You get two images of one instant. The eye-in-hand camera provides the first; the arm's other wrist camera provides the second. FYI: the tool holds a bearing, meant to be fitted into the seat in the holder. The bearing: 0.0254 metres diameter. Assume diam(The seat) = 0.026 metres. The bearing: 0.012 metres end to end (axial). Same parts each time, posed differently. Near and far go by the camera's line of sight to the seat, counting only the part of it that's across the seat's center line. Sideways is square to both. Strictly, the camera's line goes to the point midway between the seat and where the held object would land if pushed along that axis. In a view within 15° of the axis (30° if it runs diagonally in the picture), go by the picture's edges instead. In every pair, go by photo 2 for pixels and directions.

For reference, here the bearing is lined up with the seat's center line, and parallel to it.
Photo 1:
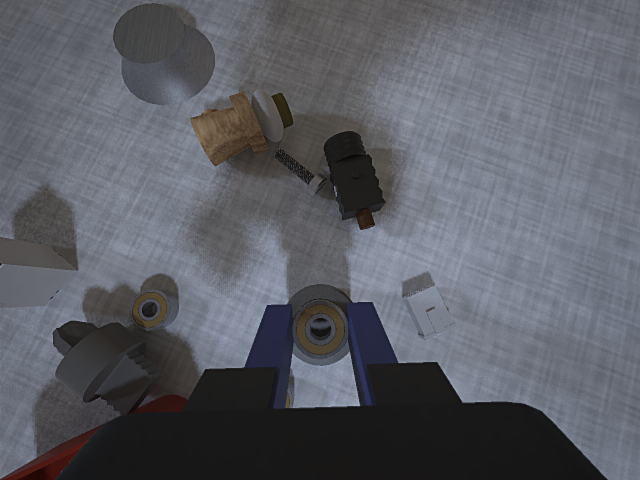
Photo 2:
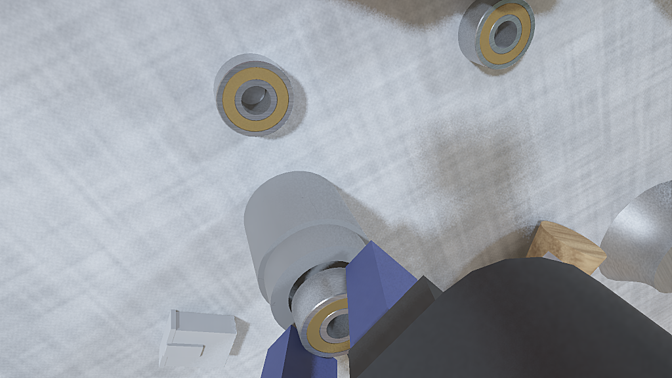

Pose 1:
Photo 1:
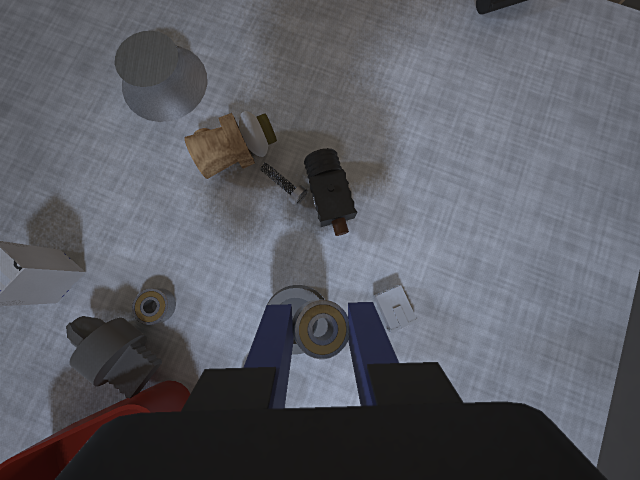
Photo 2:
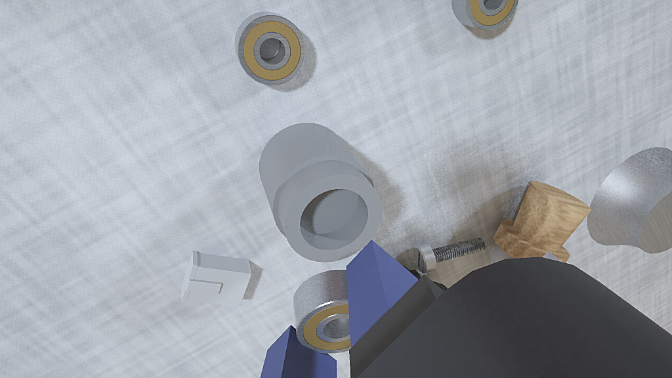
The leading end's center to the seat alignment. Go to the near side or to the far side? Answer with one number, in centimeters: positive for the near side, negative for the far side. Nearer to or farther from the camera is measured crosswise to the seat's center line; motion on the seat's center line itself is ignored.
0.6

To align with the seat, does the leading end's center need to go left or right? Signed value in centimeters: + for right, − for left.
1.2

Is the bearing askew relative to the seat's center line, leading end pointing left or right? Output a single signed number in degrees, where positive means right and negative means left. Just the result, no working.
9.8

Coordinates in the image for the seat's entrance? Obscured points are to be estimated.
(334, 220)

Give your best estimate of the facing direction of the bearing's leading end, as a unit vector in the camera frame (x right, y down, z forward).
[-0.17, -0.60, 0.79]

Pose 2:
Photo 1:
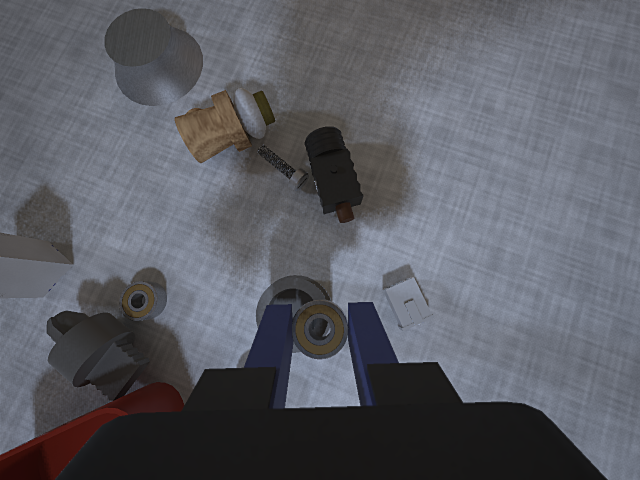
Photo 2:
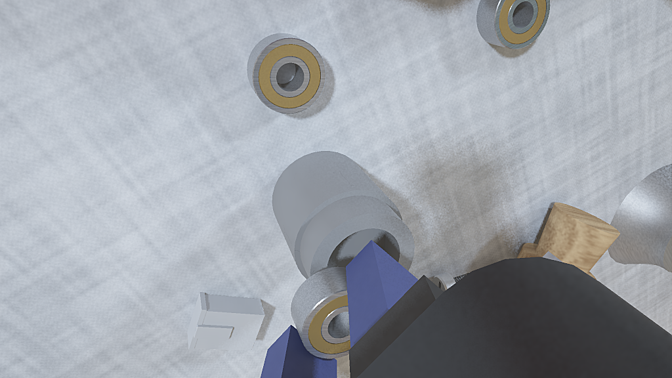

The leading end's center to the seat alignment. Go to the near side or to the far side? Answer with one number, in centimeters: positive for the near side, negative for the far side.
0.1

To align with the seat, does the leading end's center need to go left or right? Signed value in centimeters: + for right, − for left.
1.6

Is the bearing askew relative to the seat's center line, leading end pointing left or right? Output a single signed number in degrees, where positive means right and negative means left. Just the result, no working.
-2.5

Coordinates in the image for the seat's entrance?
(364, 262)

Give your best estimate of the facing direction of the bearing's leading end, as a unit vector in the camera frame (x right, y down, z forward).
[-0.37, -0.40, 0.84]
